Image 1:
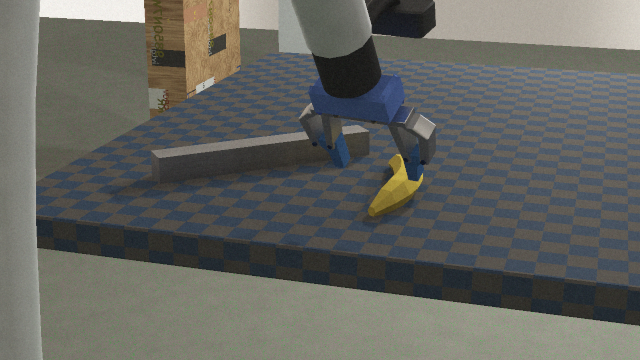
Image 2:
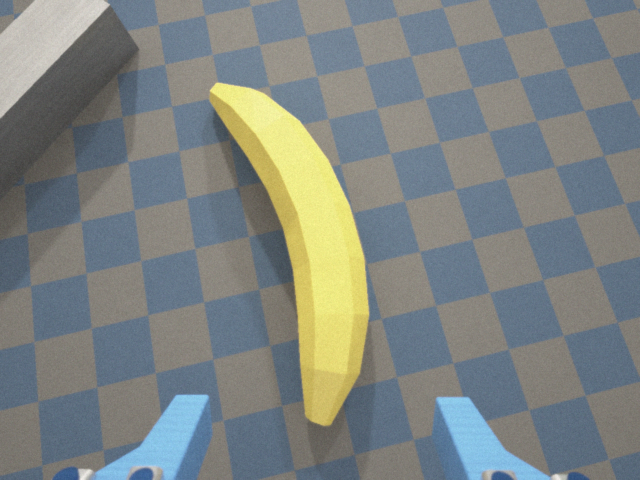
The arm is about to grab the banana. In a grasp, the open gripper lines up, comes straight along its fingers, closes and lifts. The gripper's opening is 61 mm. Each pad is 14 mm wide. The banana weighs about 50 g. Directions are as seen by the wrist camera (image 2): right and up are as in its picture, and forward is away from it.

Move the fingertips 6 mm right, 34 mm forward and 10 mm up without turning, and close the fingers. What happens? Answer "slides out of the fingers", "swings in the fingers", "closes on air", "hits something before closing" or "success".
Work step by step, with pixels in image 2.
Open fingertips: [253, 344] and [421, 346]
Their height above the table: 9 mm
Way in: clear.
The fingers overlap it by 12 mm from their tips.
Width at the pads: 23 mm
Once gripped, the pads press on it about 15° from head-on.
Weight: about 50 g
Center of mass: [303, 222]
The pads can hold that.
Answer: success

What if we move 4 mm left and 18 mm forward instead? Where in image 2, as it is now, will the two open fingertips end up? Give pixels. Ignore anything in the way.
[215, 389] and [405, 391]

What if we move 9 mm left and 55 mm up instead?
[176, 215] and [399, 217]
